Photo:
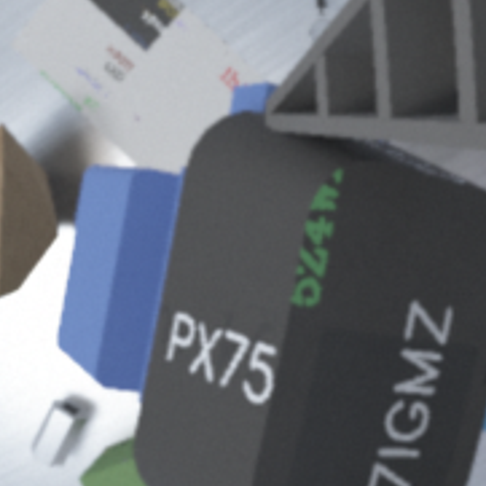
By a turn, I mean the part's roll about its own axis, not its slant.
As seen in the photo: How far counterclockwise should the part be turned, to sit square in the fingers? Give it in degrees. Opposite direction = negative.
16
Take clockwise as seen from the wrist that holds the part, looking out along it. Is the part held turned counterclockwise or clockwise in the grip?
clockwise
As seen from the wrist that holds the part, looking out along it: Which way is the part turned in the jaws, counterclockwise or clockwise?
clockwise
